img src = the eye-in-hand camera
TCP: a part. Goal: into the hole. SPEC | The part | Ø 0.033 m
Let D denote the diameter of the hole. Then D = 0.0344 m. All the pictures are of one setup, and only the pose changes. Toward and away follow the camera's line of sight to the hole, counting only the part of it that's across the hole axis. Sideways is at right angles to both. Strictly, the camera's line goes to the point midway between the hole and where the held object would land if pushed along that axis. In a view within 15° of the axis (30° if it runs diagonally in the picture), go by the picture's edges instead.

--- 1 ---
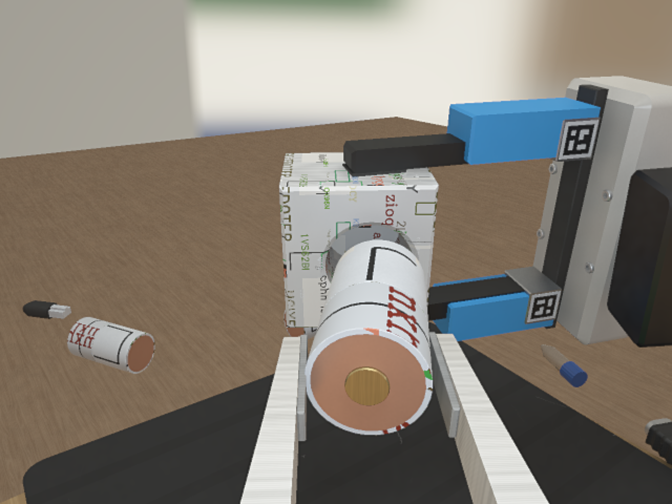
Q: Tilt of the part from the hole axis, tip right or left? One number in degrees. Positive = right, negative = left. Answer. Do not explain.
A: +8
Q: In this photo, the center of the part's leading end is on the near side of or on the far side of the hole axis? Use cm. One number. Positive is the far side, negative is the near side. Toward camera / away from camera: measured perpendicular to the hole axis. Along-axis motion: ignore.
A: -0.1
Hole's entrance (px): (369, 267)
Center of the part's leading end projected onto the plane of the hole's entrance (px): (375, 263)
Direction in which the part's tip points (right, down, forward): [0.12, -0.38, 0.92]

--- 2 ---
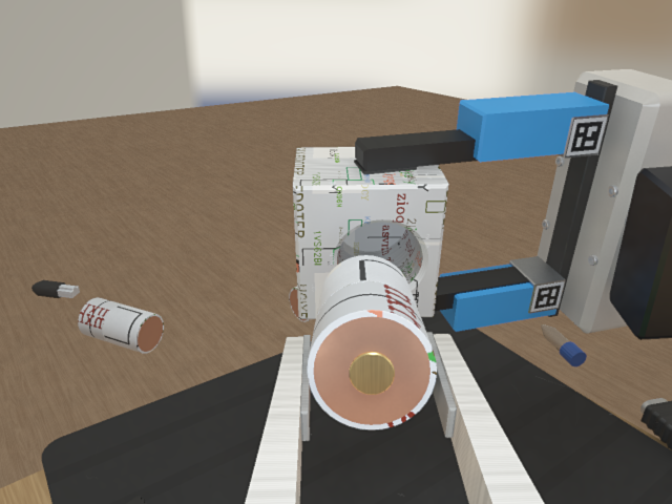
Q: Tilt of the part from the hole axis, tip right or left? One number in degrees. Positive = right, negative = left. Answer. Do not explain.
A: 0
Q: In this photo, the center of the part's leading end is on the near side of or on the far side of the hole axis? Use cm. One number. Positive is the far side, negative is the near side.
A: +0.2
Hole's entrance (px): (380, 262)
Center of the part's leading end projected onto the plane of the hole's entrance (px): (361, 269)
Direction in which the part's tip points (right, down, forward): [0.03, -0.22, 0.98]

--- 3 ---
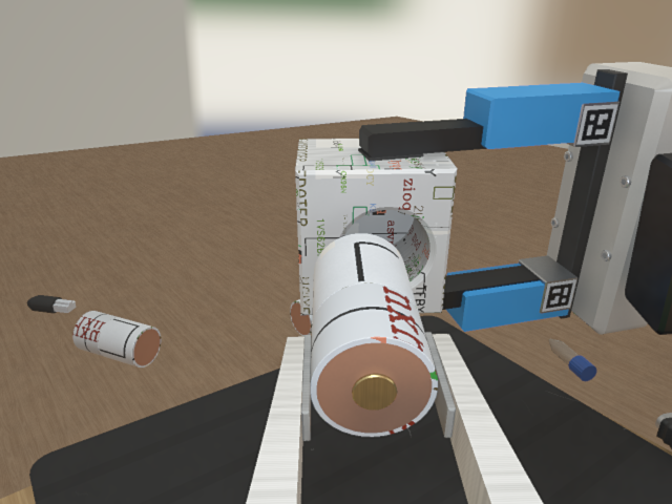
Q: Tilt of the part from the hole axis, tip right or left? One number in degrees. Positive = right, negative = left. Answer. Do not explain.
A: 0
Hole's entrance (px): (386, 253)
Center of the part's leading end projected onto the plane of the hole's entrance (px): (357, 257)
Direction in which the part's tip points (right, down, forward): [-0.02, -0.45, 0.89]

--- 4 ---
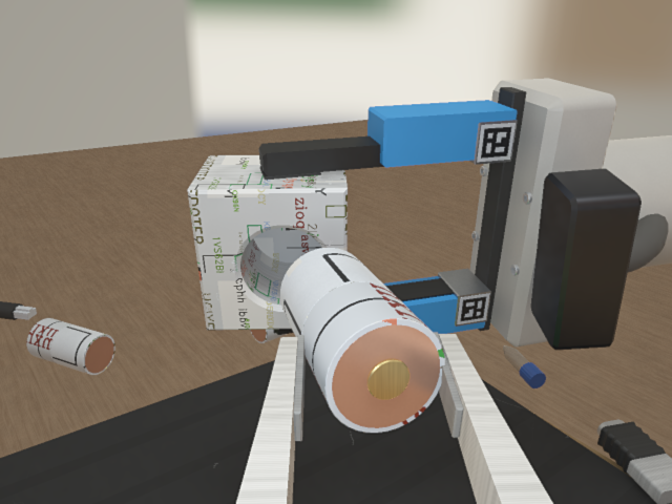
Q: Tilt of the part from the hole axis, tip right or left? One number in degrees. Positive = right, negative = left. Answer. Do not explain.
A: -14
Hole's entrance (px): (284, 270)
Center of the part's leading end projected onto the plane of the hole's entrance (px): (324, 270)
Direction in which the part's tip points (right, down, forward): [-0.28, -0.30, 0.91]

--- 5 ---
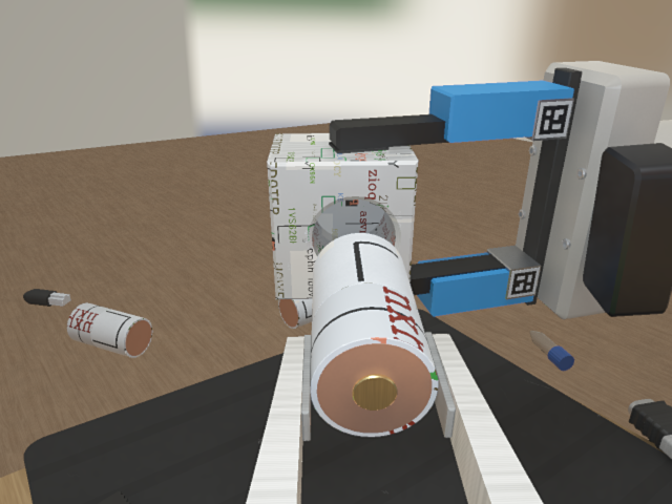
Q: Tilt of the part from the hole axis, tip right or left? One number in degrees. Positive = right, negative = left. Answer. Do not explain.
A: 0
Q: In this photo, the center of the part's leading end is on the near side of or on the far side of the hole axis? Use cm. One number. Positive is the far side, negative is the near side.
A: 0.0
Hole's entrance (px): (354, 240)
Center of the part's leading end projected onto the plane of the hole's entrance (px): (354, 240)
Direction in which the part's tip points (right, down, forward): [-0.03, -0.45, 0.89]

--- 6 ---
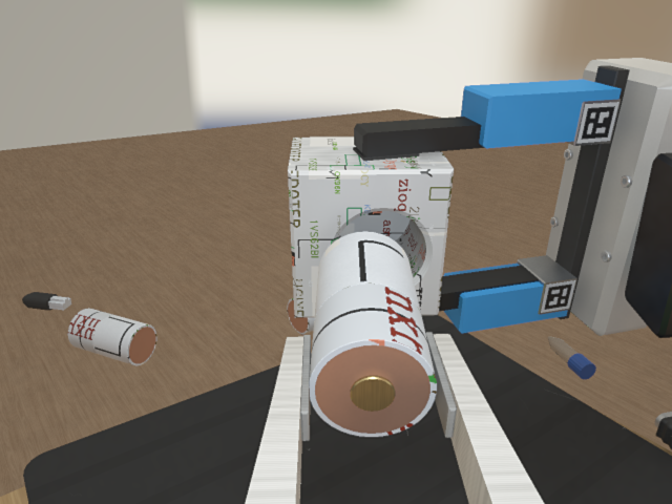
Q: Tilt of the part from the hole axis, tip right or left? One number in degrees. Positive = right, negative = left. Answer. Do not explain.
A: +2
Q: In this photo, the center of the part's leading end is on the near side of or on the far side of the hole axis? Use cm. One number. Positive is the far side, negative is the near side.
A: +0.1
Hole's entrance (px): (381, 255)
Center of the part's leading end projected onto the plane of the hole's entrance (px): (362, 260)
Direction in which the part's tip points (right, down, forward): [0.01, -0.47, 0.88]

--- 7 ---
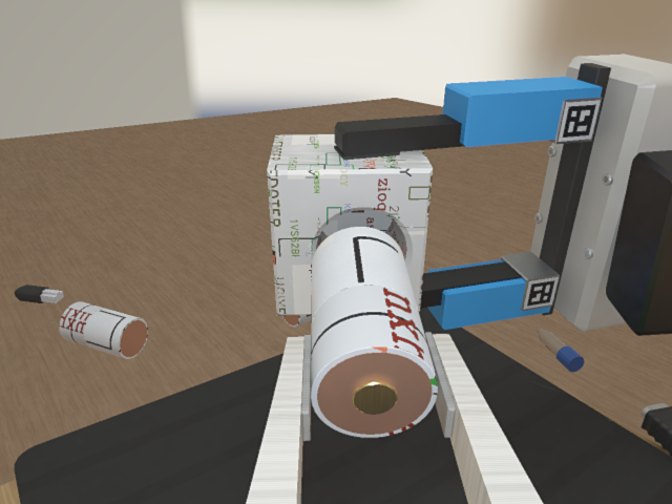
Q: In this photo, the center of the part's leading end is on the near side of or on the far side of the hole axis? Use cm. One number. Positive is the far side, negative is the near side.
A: -0.1
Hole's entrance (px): (361, 254)
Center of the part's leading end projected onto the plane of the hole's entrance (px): (356, 252)
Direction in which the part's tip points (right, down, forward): [-0.03, -0.52, 0.85]

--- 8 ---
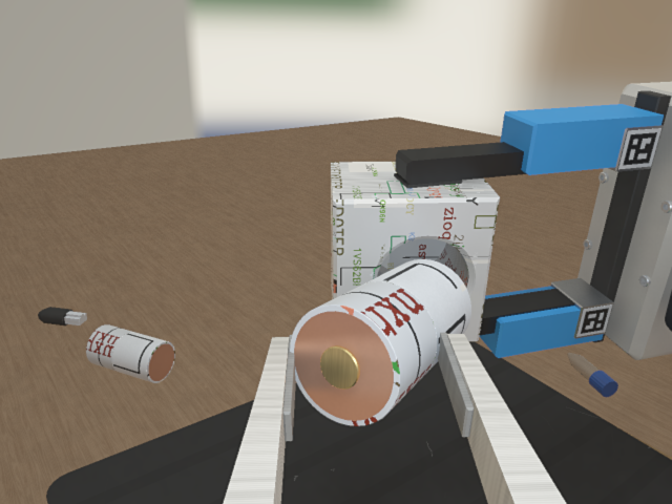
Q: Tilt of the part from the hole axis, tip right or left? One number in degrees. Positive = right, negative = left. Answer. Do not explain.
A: +25
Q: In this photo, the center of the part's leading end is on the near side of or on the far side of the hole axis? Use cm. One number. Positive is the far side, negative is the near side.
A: +0.3
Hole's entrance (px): (423, 282)
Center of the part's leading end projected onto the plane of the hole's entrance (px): (421, 290)
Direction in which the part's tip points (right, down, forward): [0.51, -0.18, 0.84]
